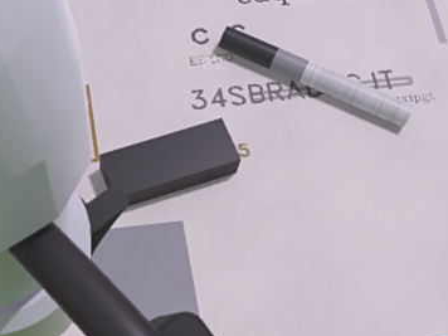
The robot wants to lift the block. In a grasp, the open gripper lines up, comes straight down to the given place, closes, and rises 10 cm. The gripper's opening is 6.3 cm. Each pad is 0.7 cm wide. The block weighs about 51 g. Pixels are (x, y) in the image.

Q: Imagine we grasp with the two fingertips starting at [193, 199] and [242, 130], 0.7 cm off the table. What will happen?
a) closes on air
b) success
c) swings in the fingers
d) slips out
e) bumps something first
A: d
